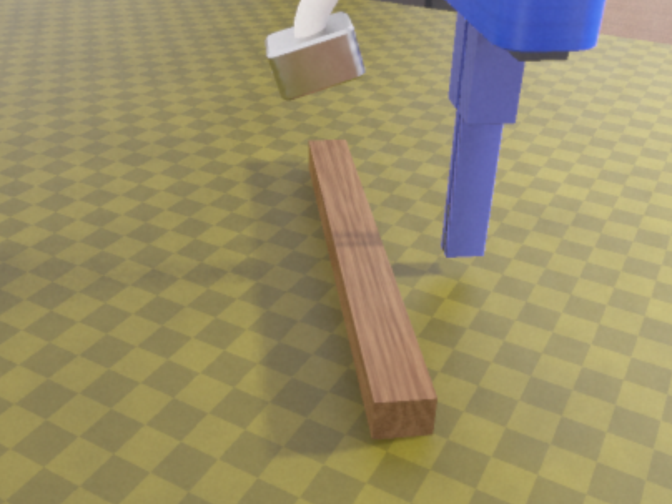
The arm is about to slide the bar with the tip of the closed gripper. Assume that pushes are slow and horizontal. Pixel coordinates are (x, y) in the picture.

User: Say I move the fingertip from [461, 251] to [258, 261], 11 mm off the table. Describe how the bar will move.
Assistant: It slides, and turns clockwise by about 30° (seen from above).
